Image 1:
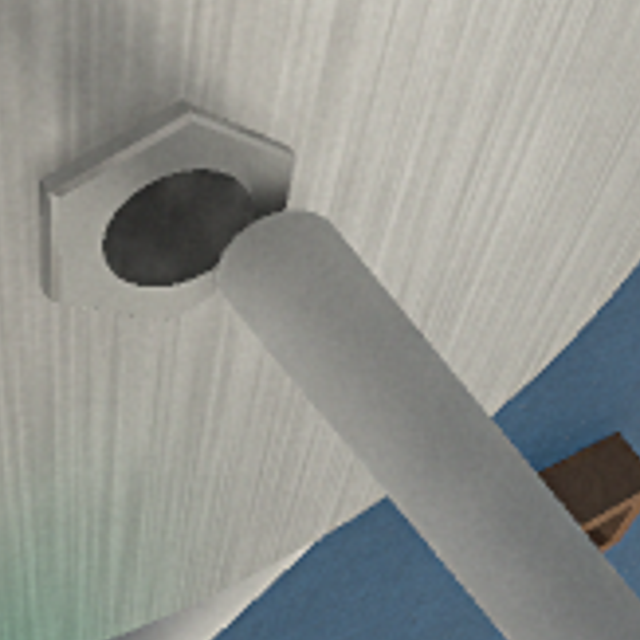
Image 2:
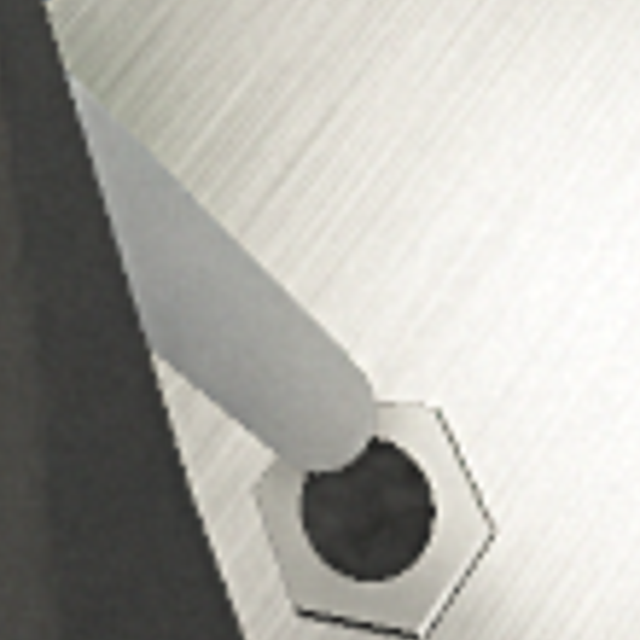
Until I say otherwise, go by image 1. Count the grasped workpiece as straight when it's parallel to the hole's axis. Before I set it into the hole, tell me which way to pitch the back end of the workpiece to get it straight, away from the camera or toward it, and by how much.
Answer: Away from the camera by 4°
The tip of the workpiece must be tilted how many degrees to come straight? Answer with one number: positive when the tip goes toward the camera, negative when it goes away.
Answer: +4°
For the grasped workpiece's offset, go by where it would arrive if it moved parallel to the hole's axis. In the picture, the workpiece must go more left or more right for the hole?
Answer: More left
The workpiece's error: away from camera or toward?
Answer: Away from the camera.
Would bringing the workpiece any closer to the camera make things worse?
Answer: No
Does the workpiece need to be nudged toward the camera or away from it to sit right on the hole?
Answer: Toward it
